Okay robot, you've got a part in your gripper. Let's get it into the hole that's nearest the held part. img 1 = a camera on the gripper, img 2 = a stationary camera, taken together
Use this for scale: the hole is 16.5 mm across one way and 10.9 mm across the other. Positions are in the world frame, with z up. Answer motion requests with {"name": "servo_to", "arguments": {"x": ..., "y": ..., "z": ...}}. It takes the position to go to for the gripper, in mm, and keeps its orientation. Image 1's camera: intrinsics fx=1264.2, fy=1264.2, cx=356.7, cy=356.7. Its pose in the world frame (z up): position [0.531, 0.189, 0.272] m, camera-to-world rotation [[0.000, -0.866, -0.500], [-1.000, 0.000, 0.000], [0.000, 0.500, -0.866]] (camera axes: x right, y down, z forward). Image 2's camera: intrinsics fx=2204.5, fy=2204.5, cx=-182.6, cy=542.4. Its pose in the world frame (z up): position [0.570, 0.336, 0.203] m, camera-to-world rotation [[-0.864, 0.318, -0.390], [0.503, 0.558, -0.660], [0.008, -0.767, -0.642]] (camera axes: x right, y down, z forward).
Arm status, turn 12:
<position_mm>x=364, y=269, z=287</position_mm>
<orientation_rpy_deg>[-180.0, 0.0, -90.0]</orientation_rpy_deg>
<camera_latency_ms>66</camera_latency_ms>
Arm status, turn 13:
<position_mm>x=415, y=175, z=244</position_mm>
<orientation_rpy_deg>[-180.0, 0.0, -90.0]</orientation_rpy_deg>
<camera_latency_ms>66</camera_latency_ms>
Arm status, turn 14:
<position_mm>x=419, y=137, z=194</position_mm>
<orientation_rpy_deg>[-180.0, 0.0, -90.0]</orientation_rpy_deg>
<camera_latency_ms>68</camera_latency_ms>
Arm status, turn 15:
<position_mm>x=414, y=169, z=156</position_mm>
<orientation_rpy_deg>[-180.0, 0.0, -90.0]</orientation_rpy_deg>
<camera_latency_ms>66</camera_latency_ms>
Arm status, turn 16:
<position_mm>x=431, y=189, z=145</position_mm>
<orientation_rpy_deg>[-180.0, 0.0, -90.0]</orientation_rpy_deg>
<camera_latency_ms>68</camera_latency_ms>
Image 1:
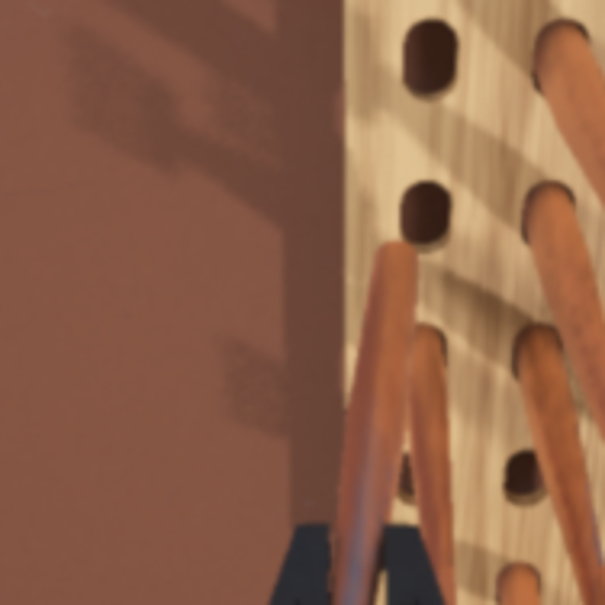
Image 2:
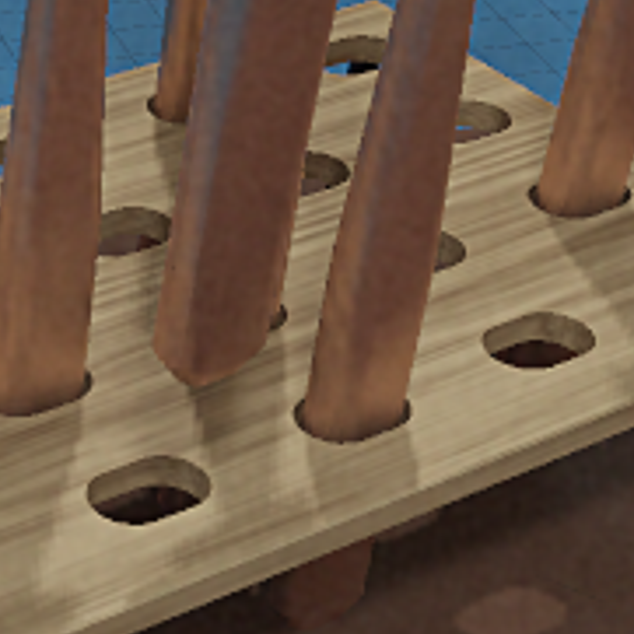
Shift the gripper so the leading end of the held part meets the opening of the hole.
{"name": "servo_to", "arguments": {"x": 431, "y": 183, "z": 123}}
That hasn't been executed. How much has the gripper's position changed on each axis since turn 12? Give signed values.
x=67, y=-80, z=-142
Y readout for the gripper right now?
189
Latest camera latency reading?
68 ms
